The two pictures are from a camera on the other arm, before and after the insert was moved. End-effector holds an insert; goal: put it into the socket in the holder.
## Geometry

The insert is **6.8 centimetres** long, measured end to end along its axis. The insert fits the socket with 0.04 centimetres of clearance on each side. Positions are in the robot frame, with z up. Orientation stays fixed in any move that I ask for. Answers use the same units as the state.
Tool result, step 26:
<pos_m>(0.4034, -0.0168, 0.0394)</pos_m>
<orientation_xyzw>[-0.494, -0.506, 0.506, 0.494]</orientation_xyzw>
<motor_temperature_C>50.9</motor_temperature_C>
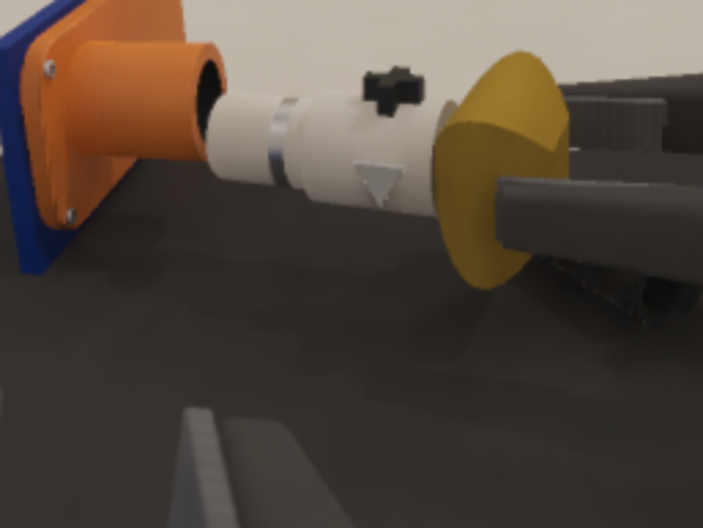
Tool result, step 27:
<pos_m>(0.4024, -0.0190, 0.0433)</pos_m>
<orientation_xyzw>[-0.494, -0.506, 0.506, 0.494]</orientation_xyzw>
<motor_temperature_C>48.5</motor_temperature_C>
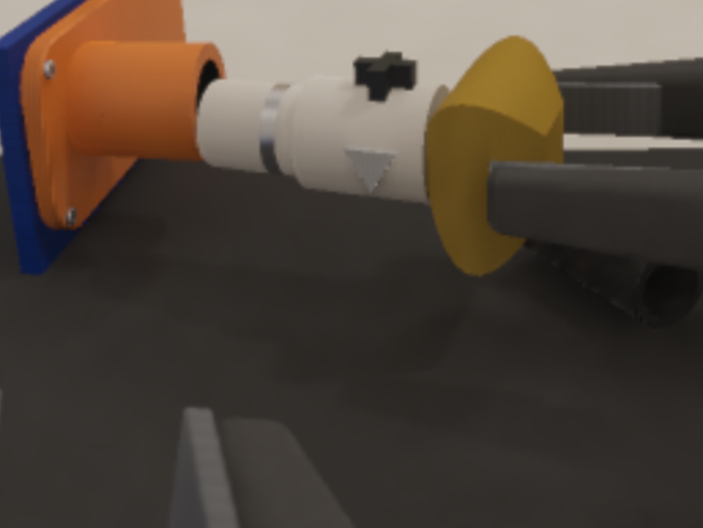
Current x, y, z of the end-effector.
(0.4024, -0.0190, 0.0433)
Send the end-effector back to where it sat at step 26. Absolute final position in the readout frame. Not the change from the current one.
(0.4034, -0.0168, 0.0394)
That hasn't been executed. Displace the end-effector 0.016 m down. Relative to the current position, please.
(0.0000, 0.0000, -0.0160)
